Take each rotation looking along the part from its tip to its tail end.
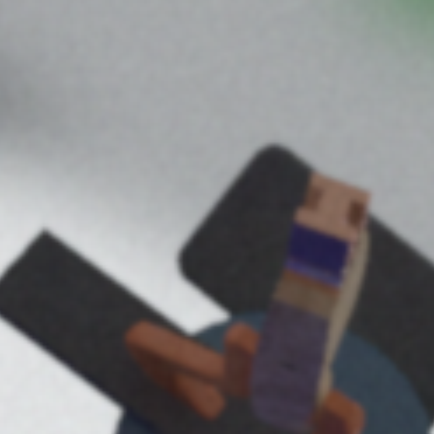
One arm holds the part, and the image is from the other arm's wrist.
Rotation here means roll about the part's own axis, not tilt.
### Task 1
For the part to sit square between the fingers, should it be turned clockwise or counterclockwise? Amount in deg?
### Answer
Clockwise, 16°
